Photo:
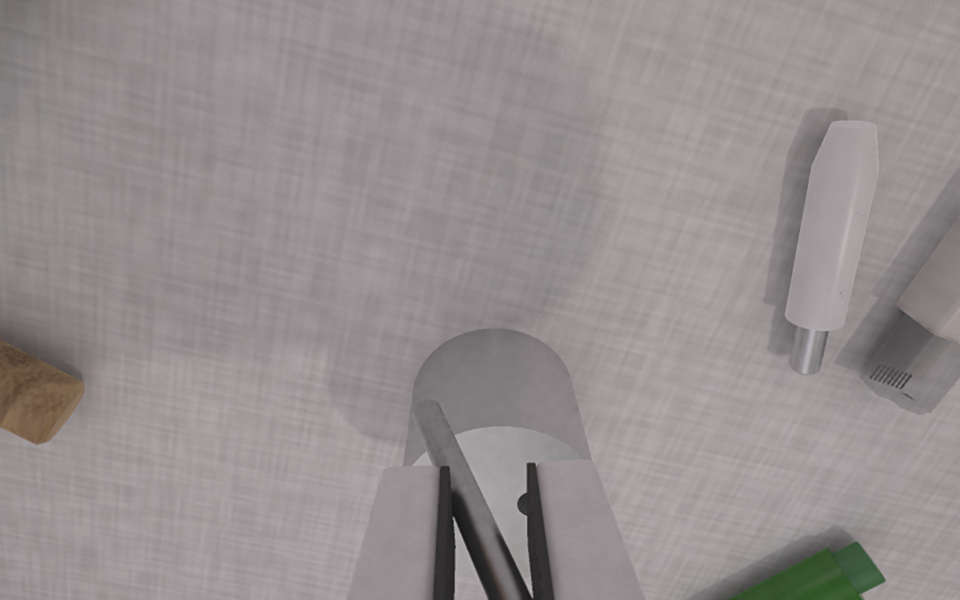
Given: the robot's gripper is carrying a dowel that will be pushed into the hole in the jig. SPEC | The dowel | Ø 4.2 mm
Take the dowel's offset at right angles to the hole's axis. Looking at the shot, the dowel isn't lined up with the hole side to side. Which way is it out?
Left

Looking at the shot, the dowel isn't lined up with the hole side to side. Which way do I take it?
Right

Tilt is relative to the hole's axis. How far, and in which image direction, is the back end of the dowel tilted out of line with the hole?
18° to the right

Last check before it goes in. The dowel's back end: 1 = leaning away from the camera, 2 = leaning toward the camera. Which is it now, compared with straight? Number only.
1

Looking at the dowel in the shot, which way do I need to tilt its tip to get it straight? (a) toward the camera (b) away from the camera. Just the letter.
b

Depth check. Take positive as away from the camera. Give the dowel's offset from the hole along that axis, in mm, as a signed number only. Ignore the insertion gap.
-19.9

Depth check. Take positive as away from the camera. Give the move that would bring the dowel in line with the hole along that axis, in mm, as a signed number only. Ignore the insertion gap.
+19.9

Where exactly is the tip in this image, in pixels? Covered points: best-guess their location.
(425, 409)

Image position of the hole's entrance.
(534, 503)

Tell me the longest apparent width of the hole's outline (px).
35

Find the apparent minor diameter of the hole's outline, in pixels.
27

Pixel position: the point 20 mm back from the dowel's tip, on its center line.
(470, 509)

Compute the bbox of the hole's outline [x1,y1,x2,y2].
[517, 490, 552, 517]

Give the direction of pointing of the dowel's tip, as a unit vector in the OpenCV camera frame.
[-0.32, -0.46, 0.83]

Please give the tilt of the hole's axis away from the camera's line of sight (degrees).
43

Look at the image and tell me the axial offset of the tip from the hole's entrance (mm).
1.7

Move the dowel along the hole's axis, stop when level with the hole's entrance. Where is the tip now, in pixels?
(426, 402)

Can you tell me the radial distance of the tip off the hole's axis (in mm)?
25.5
